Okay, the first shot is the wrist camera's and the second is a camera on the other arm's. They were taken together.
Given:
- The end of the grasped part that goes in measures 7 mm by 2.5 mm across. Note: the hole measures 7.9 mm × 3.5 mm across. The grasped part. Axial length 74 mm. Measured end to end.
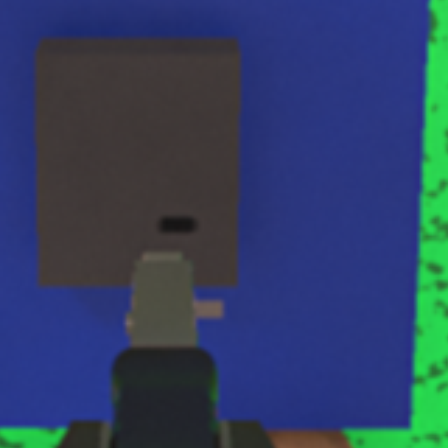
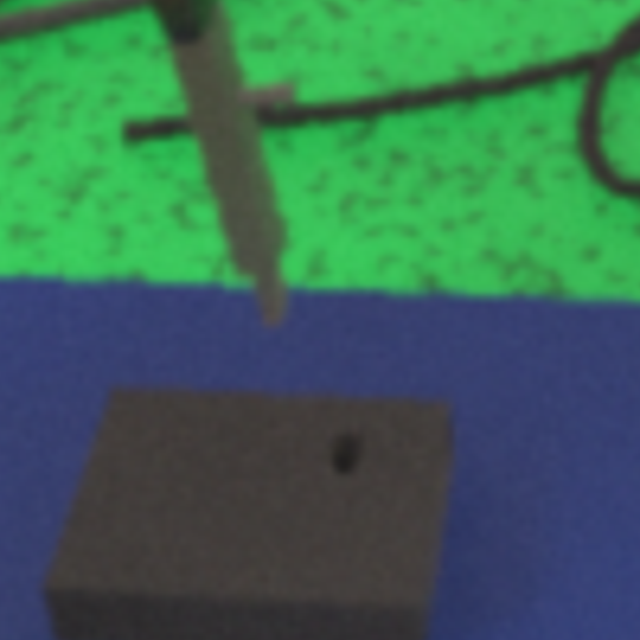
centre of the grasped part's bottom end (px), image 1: x=162, y=258
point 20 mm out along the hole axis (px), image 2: x=336, y=340
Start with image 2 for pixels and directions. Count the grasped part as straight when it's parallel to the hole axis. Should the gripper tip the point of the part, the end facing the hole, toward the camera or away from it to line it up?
Away from it
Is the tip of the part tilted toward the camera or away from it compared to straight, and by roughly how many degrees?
Toward the camera, 2°
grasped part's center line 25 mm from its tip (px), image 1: x=163, y=313
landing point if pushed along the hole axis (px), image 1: x=163, y=193
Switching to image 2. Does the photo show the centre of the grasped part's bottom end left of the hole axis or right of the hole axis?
left
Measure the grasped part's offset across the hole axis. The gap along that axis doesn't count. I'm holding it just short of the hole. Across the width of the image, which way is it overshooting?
To the left.
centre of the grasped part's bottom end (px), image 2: x=277, y=309
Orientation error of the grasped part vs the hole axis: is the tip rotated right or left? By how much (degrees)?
8° right
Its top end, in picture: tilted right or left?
left
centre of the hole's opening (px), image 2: x=346, y=453
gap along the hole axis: 26.9 mm
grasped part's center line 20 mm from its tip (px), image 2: x=240, y=179
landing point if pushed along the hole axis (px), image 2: x=294, y=464
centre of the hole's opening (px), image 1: x=177, y=225
